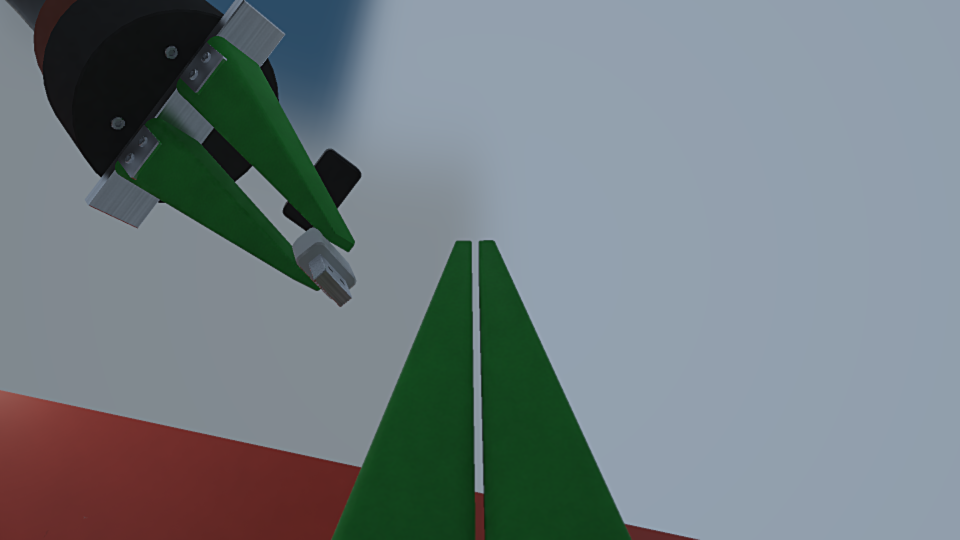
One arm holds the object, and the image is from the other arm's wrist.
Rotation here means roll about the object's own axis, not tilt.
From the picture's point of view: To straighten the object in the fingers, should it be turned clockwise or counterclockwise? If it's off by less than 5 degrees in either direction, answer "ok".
counterclockwise
